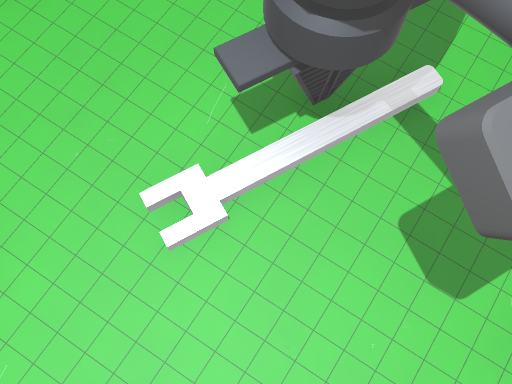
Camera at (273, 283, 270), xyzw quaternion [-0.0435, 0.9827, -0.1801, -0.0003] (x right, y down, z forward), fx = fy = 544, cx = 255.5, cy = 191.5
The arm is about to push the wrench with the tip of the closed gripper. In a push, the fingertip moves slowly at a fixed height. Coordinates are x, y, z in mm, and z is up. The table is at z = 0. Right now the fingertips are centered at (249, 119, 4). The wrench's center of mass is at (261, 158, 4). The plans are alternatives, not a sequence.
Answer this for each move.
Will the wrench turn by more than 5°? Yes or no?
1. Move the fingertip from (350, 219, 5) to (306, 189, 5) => No
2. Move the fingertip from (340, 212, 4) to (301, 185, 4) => No
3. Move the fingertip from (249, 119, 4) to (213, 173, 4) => Yes
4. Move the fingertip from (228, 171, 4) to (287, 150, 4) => No
